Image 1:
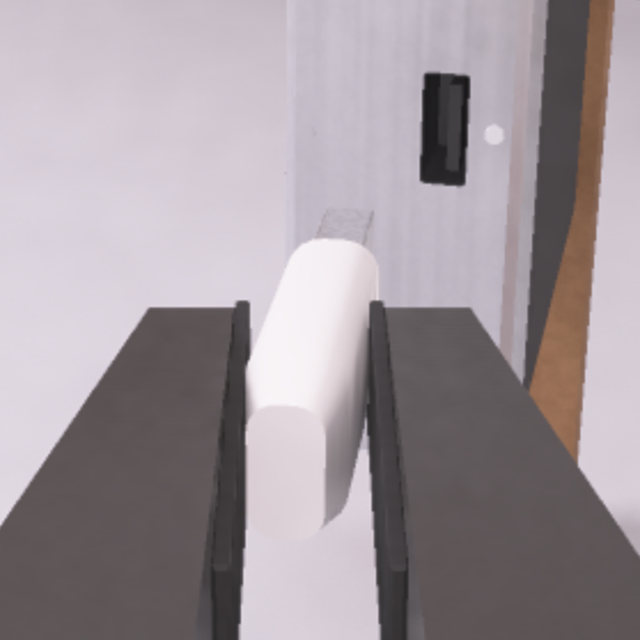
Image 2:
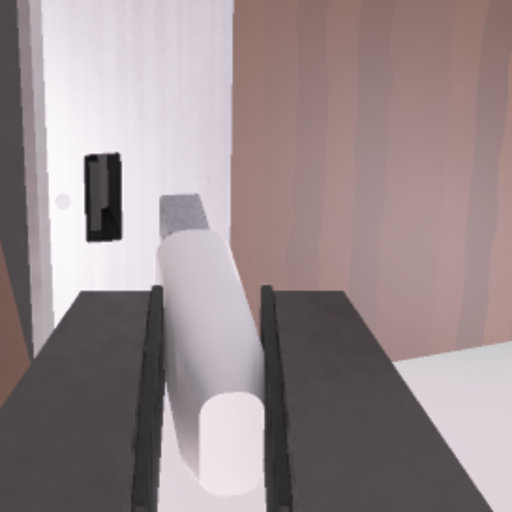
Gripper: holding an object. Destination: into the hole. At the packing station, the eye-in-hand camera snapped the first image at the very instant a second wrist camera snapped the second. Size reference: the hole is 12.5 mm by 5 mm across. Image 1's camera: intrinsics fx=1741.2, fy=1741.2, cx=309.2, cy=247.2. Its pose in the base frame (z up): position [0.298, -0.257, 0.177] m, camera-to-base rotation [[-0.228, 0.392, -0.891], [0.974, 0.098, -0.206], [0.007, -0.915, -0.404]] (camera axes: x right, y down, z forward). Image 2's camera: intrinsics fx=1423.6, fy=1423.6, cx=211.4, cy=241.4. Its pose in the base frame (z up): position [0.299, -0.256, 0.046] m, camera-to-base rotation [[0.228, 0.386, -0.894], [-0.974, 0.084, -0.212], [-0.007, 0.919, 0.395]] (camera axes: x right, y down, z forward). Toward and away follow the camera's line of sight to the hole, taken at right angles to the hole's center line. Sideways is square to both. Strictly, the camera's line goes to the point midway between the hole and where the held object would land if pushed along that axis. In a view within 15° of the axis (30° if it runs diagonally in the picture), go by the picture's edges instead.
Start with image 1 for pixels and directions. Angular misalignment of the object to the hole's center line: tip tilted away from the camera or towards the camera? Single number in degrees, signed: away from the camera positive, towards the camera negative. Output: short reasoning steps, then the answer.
Tip at x=349, y=268
30 mm back along its center line: x=305, y=409
If it were straight, that would be at x=269, y=423
The difference has a component of 28.4 px towards the camera
At about 10.97 px/mm, that's 28.4 / 10.97 = 2.6 mm
Its back end leans asin(2.6 / 30) = 5° that way, so its tip points away from the camera
Final answer: 5
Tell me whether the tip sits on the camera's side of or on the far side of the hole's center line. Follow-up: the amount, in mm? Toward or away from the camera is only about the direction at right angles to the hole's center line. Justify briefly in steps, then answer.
Image 1: tip at x=349, y=268, hole at x=444, y=129
Image 2: tip at x=179, y=241, hole at x=103, y=198
Let g be the gap along the axis, d the offset away from image 1's camera, and s the offset to the right in image 1
s ≈ -2.3 mm
In image 1 it looks 15.4 mm out along the axis: 0.37 g + 0.93 d + 0.02 s = 15.4
In image 2 it looks 8.0 mm out along the axis: 0.39 g - 0.66 d - 0.64 s = 8.0
Solving: g = 26.8 mm, d = 5.9 mm
Final answer: 5.9 mm to the far side
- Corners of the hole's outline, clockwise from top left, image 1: x=423, y=71, x=470, y=75, x=465, y=187, x=419, y=182
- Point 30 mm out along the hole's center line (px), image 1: x=391, y=240
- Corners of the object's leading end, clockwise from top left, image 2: x=159, y=194, x=199, y=192, x=198, y=287, x=160, y=289
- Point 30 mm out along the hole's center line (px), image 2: x=146, y=294
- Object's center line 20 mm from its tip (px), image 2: x=201, y=329
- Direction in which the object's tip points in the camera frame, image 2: [-0.13, -0.44, 0.89]
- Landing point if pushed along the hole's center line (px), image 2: x=136, y=162
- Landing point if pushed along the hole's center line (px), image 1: x=401, y=167
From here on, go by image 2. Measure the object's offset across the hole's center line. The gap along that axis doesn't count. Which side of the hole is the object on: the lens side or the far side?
the lens side
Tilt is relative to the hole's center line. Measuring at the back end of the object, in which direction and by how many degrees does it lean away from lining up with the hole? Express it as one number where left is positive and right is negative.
+6°
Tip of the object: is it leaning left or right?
Right.
